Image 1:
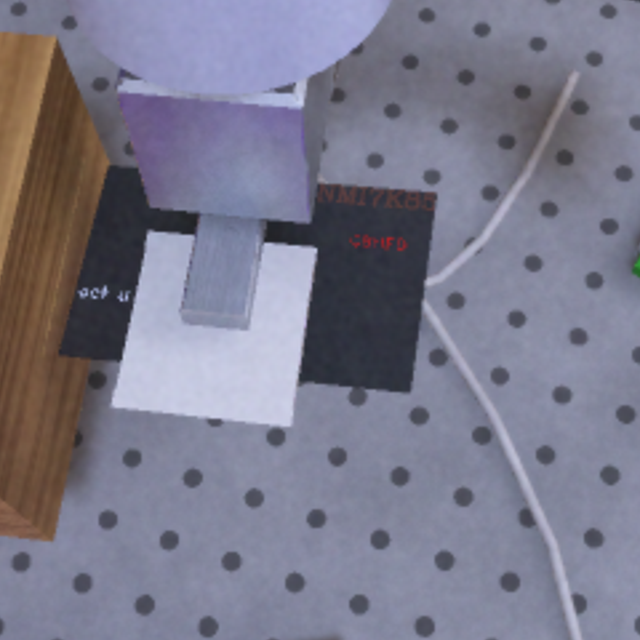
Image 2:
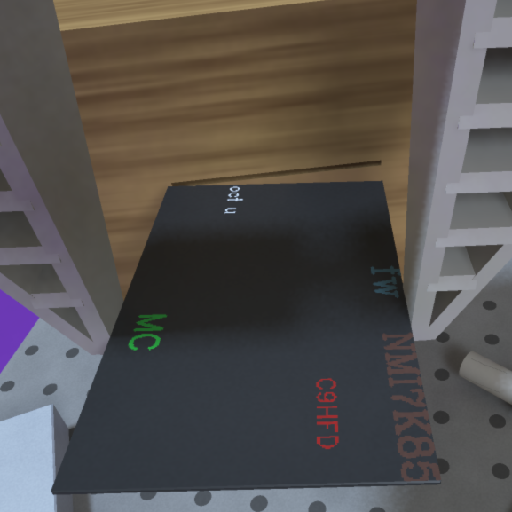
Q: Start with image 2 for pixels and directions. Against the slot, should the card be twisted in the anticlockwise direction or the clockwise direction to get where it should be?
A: anticlockwise

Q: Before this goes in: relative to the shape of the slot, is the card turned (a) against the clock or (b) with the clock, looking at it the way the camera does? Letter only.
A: b

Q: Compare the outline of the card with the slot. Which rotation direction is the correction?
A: Counterclockwise

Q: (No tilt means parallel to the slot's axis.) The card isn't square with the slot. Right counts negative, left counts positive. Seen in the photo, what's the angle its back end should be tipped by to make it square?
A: -2°

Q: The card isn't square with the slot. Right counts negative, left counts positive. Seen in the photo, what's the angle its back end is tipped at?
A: 2°

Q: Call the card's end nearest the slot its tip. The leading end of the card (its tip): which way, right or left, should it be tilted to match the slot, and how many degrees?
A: Left, 2°

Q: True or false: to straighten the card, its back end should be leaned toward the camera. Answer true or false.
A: false

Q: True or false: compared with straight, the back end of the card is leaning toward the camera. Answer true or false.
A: true
